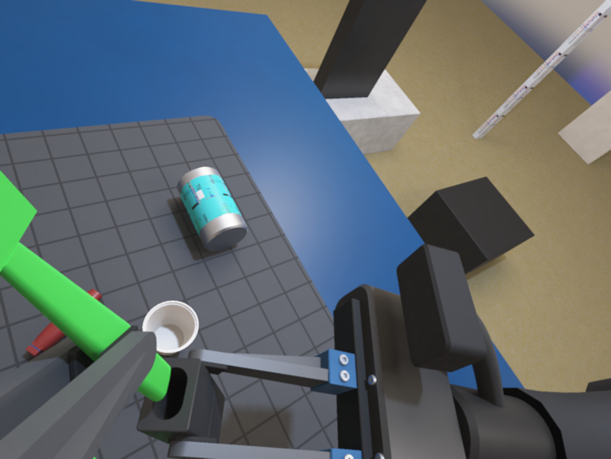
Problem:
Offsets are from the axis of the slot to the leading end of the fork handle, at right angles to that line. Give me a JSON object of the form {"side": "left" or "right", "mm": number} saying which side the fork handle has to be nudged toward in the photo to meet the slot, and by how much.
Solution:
{"side": "right", "mm": 0.9}
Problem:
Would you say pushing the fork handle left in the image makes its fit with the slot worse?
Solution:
Yes
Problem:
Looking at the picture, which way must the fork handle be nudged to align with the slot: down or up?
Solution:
Down
